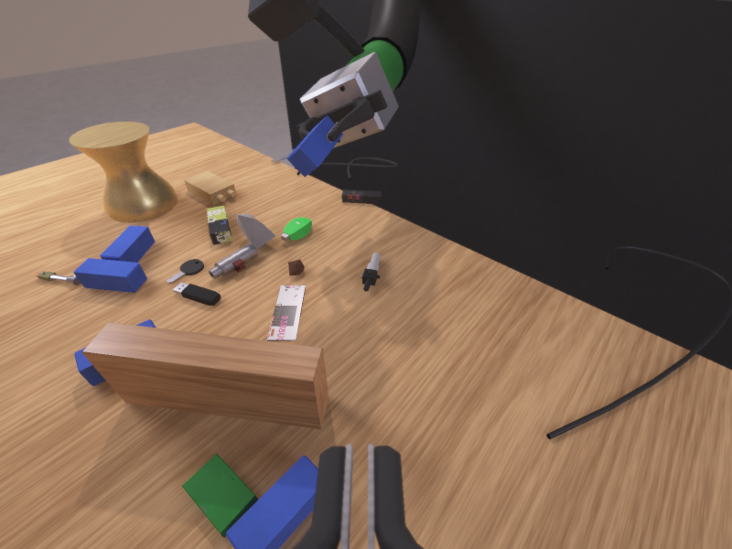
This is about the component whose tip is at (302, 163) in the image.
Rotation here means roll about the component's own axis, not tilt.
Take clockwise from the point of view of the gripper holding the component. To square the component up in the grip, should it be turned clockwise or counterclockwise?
Counterclockwise
